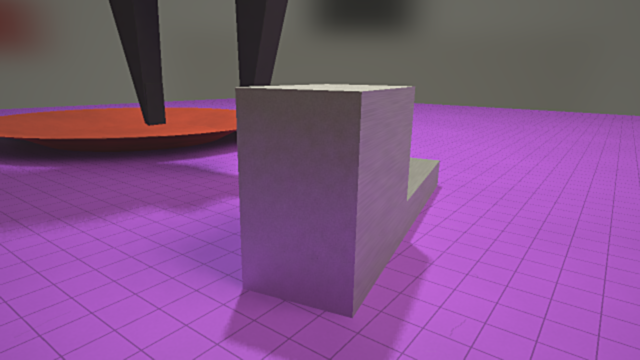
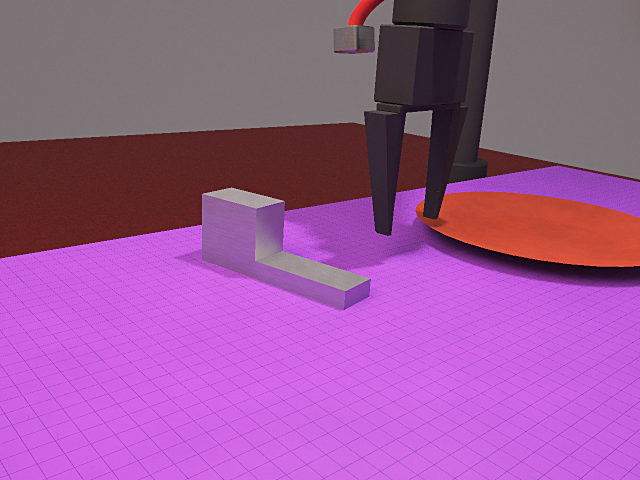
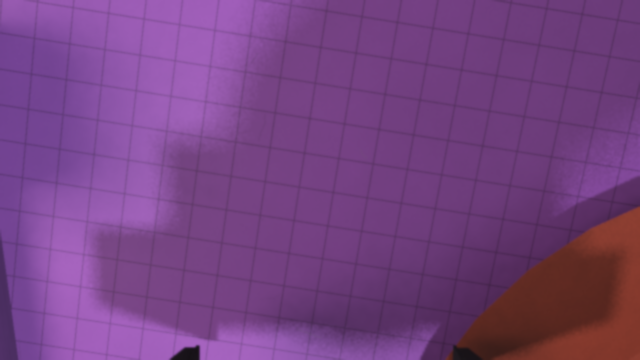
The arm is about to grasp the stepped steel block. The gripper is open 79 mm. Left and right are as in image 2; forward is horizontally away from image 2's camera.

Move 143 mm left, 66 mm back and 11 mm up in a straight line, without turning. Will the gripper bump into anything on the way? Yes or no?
Yes
